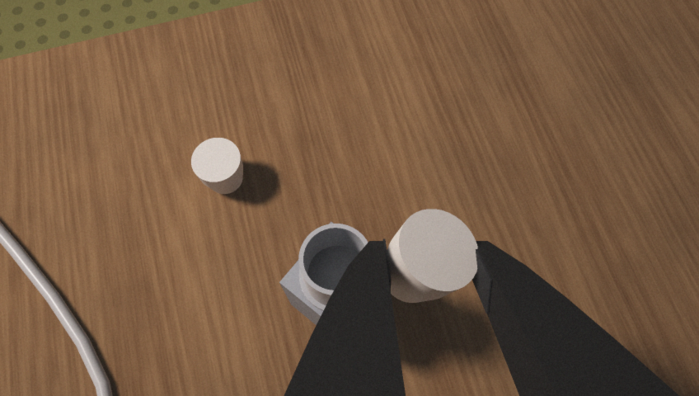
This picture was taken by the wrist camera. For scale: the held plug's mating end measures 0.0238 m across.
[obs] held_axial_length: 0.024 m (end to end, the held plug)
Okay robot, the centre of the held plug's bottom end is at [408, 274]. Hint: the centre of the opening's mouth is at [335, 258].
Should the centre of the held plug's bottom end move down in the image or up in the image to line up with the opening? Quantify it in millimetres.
11.8 mm up
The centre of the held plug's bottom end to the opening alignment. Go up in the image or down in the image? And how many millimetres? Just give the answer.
11.8 mm up
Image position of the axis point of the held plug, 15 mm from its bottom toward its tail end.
[427, 258]
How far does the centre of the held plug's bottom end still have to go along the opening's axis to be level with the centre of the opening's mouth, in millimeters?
23.9 mm
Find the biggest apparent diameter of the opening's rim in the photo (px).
64
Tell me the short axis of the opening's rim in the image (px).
62
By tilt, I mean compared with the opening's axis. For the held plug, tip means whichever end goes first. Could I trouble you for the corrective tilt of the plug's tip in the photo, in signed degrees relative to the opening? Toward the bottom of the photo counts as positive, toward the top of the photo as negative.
-5°
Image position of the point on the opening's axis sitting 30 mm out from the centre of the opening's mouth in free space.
[333, 233]
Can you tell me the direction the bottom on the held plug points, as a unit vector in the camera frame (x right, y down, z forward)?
[-0.29, 0.43, 0.86]
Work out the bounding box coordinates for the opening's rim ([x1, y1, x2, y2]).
[303, 227, 367, 290]
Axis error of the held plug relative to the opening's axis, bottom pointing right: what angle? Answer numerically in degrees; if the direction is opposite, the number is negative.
-17
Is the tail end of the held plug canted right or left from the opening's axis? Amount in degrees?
17° right
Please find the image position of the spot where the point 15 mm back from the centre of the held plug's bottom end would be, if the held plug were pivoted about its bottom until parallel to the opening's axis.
[413, 262]
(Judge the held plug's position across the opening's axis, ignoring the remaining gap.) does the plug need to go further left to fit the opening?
yes
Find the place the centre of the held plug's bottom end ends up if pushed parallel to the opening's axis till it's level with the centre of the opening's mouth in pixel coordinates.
[401, 289]
